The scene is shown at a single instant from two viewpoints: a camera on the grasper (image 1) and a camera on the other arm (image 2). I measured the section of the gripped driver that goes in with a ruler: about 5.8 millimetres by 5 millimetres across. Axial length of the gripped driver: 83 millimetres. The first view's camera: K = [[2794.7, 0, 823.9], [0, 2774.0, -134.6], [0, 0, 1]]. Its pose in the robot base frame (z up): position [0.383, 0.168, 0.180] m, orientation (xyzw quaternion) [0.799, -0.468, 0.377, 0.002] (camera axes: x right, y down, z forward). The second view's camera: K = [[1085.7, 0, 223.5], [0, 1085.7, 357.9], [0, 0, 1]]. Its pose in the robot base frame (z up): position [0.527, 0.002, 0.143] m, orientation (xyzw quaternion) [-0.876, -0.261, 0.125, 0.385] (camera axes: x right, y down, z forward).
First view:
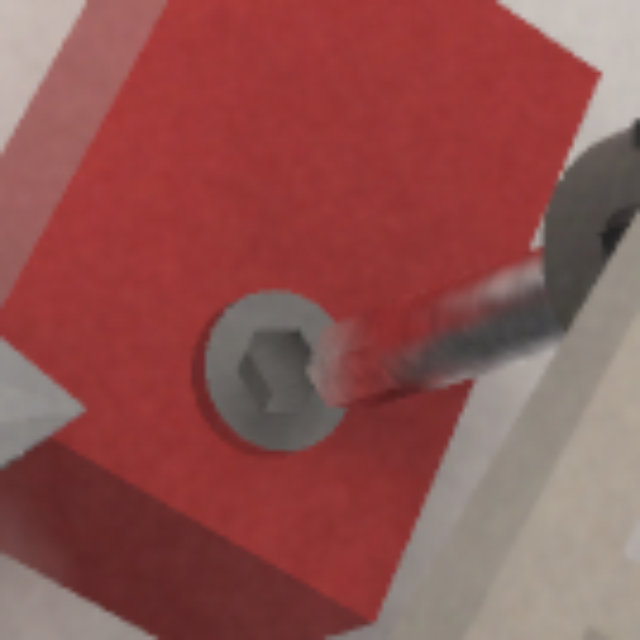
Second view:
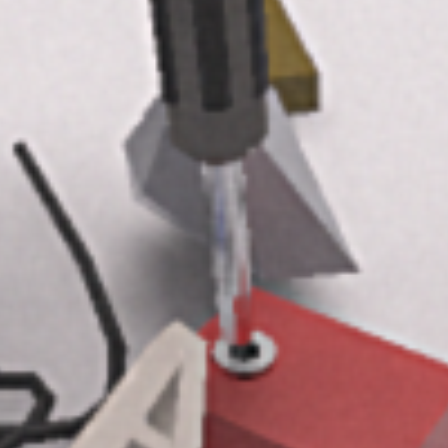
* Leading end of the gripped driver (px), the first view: (344, 368)
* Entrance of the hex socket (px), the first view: (280, 370)
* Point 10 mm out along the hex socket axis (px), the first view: (358, 333)
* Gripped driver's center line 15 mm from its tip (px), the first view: (461, 328)
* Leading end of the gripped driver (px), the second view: (238, 336)
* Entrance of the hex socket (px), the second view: (244, 350)
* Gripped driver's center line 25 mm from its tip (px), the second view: (225, 202)
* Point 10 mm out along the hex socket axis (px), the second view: (244, 303)
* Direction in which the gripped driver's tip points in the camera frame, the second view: [0.08, 0.77, 0.63]
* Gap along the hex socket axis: 4.7 mm
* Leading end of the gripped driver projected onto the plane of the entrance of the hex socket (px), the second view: (238, 358)
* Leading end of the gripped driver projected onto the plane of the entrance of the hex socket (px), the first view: (308, 384)
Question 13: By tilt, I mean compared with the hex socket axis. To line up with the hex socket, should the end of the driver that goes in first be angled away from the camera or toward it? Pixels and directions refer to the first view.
toward
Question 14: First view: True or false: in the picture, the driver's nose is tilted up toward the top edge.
True
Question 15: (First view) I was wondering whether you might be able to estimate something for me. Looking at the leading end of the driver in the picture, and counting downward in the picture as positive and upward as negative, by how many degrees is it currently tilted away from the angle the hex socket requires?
-3°
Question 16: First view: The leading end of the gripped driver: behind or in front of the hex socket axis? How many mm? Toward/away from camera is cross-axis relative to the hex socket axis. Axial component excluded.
Behind, 1.4 mm
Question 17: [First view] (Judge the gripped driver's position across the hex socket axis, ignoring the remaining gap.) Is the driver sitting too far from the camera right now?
Yes
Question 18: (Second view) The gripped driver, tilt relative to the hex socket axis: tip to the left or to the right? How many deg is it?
Right, 4 deg
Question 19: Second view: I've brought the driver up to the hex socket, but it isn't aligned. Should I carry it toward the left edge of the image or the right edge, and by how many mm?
The right edge, 1.0 mm
